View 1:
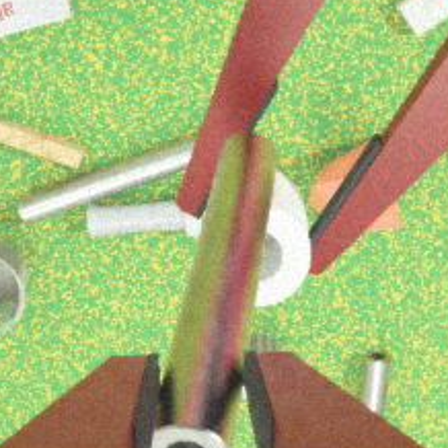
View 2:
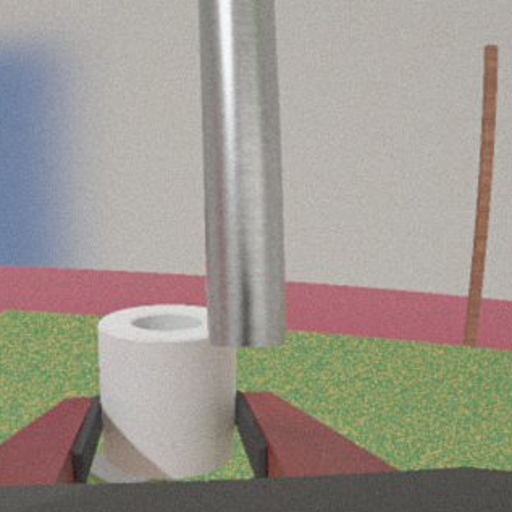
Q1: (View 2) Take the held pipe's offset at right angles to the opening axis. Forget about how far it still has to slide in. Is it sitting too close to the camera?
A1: Yes
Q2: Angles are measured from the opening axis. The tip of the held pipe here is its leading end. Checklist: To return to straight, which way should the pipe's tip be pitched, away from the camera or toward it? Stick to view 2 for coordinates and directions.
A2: The tip should be pitched 12° away from the camera.
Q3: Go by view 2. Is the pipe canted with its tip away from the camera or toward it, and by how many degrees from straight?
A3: Tip toward the camera, 12°
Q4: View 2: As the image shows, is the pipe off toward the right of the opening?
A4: Yes
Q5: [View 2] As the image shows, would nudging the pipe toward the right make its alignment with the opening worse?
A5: Yes
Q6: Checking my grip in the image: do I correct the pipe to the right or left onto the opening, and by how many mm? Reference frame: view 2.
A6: Left, 14 mm
